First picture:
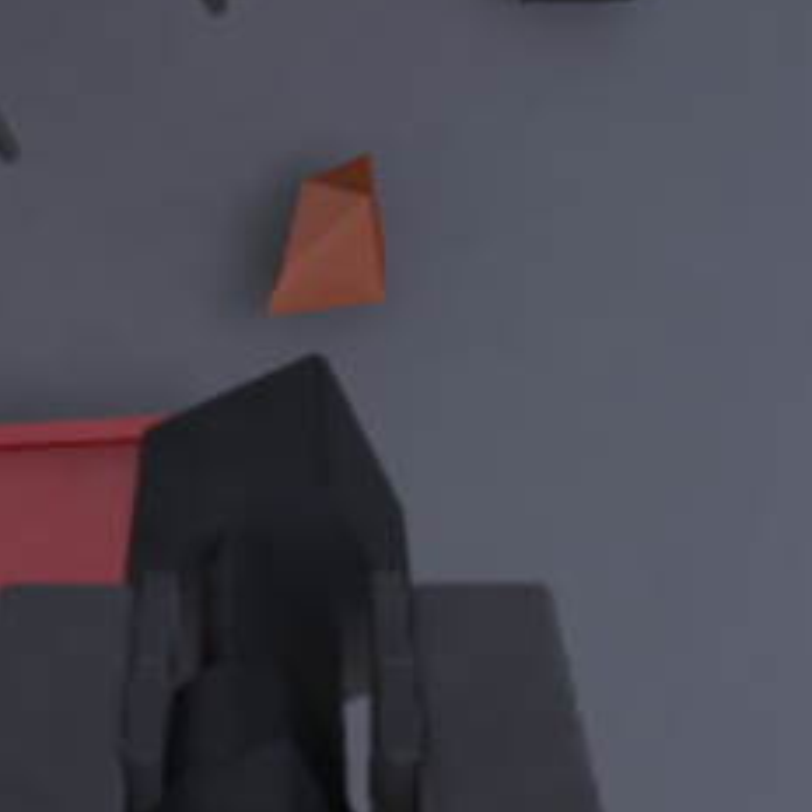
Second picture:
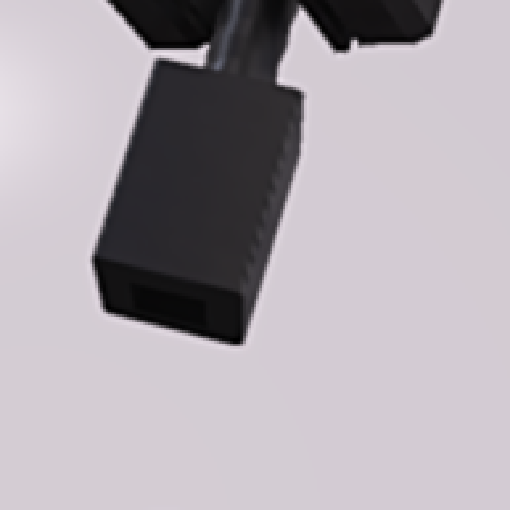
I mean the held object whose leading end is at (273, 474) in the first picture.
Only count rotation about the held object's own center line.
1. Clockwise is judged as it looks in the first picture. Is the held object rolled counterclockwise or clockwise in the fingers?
Counterclockwise
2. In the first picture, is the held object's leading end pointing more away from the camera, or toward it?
Away
